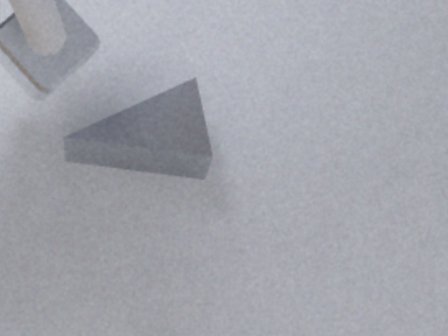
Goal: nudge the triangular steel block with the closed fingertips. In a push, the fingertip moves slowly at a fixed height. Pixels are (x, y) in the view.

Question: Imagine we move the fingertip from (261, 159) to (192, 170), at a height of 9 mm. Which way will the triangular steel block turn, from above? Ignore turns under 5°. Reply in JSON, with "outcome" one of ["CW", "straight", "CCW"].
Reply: {"outcome": "CW"}

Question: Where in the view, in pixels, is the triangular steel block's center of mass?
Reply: (155, 136)
